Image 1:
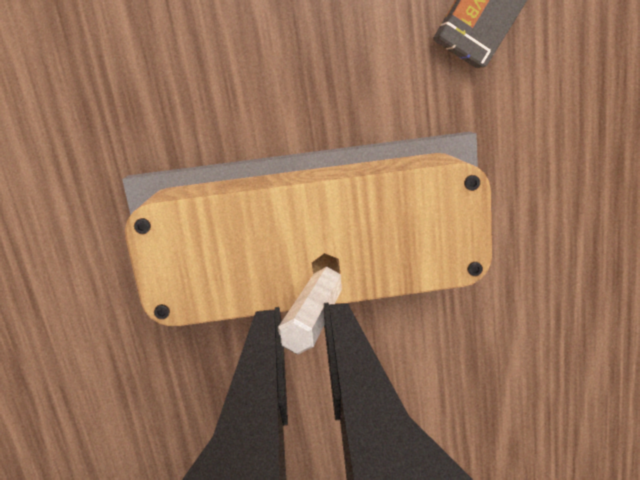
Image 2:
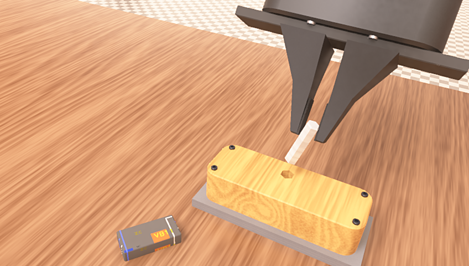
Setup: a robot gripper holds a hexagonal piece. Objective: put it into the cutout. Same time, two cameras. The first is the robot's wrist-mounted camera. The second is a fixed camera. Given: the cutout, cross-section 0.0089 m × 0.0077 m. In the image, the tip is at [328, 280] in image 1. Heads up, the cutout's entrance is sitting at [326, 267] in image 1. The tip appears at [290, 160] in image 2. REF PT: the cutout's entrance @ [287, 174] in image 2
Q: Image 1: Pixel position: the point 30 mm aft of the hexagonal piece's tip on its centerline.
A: [296, 336]
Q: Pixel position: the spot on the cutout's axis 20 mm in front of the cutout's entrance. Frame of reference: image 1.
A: [332, 295]
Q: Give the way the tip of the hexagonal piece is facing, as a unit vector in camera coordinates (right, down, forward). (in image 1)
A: [0.23, -0.30, 0.92]
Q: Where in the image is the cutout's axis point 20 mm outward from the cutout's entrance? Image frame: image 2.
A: [292, 148]
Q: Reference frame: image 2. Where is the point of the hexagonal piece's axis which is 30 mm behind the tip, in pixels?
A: [313, 125]
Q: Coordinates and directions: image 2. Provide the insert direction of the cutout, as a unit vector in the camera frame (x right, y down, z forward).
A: [-0.07, 0.82, 0.56]
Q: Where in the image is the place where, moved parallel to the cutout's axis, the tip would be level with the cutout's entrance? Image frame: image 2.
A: [287, 175]
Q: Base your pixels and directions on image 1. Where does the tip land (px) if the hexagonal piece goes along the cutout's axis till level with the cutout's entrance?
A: [324, 265]
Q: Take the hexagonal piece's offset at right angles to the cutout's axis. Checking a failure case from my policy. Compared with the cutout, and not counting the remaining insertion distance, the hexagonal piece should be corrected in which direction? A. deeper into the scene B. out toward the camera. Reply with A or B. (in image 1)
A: A
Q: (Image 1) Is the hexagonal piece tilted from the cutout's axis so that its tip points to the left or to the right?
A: right
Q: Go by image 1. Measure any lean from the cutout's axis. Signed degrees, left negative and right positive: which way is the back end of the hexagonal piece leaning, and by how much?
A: -17°
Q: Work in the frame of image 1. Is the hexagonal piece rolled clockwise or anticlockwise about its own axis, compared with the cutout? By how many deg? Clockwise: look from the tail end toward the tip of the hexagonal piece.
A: clockwise, 3°
